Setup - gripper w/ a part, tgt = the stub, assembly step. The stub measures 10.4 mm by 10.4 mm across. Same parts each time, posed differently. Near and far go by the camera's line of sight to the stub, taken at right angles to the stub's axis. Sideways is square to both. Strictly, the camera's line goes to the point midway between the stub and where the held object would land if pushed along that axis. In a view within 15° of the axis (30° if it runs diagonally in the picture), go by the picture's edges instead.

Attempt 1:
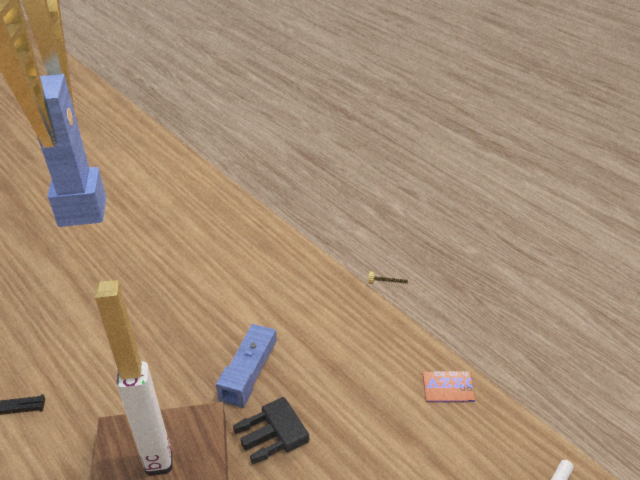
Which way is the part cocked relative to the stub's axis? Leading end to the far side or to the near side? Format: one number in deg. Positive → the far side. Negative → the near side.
0
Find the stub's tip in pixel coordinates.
(105,285)
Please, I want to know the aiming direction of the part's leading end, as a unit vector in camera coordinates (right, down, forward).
[0.03, 0.76, 0.65]

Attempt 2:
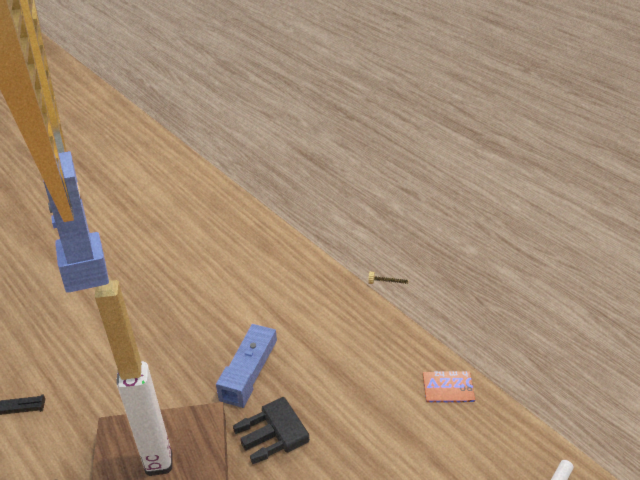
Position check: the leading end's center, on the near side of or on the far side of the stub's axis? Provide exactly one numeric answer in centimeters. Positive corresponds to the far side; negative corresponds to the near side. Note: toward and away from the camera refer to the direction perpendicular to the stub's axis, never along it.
-0.26
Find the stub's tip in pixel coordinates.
(105,285)
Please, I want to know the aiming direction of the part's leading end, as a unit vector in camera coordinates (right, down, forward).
[-0.02, 0.76, 0.65]

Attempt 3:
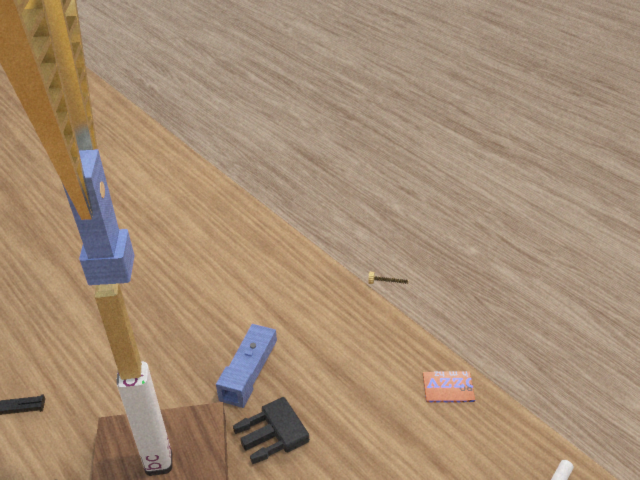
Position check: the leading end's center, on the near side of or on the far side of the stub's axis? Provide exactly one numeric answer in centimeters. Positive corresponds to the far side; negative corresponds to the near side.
-0.43
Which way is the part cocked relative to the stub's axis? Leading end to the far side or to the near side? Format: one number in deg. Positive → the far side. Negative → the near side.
2
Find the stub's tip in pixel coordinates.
(105,285)
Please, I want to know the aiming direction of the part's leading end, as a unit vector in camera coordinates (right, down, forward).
[0.02, 0.74, 0.67]

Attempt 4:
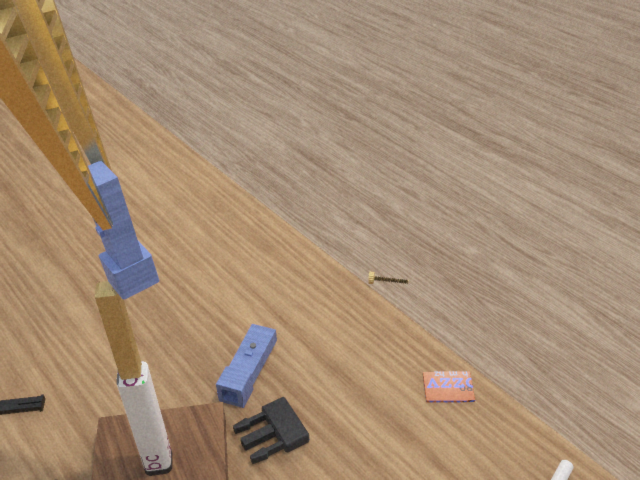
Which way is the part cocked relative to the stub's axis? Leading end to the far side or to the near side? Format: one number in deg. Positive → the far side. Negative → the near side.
-4
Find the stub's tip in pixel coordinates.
(105,285)
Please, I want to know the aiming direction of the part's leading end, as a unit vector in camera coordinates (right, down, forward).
[0.11, 0.79, 0.61]

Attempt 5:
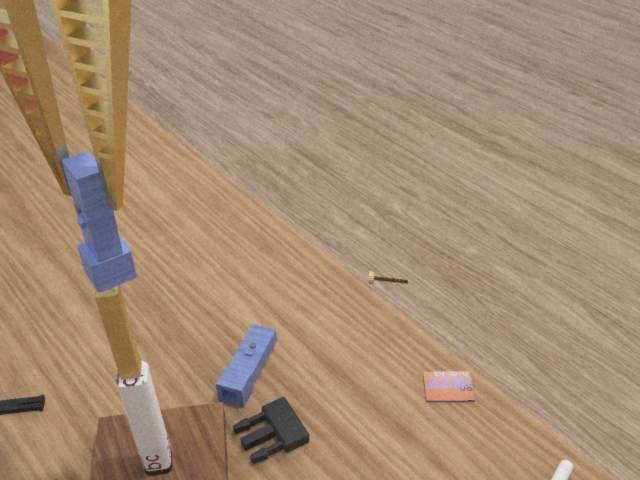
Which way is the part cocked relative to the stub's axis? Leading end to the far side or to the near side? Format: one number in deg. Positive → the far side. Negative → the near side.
-2
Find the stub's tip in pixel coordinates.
(105,285)
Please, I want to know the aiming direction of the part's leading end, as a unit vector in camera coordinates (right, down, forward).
[0.02, 0.79, 0.61]
